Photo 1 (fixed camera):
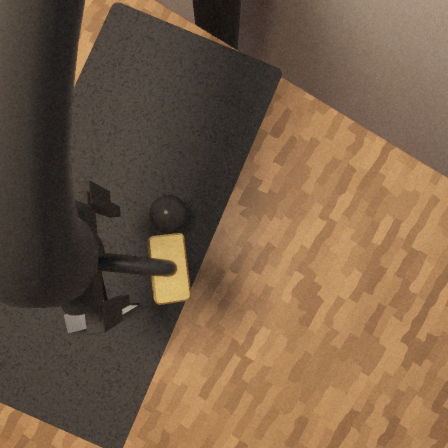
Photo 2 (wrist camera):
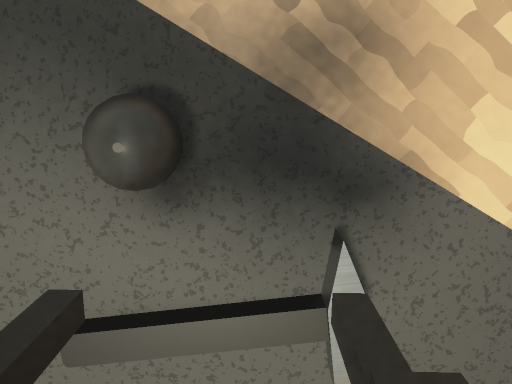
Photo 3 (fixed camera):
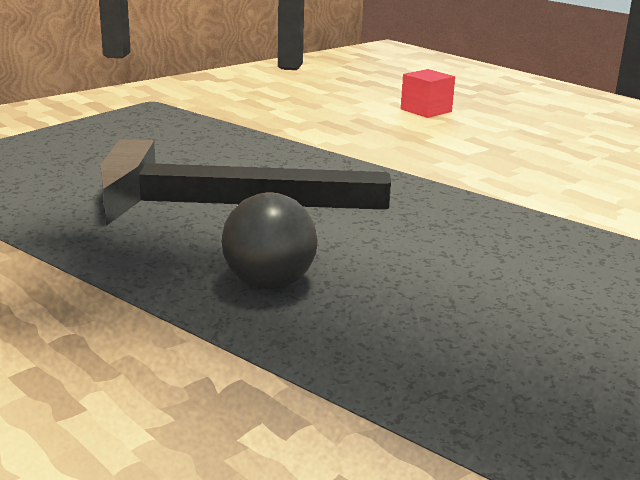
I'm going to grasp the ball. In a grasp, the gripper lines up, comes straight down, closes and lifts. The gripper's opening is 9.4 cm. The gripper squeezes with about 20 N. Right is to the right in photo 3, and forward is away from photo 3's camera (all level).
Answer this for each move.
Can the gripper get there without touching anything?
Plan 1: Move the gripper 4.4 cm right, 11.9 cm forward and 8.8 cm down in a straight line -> Yes
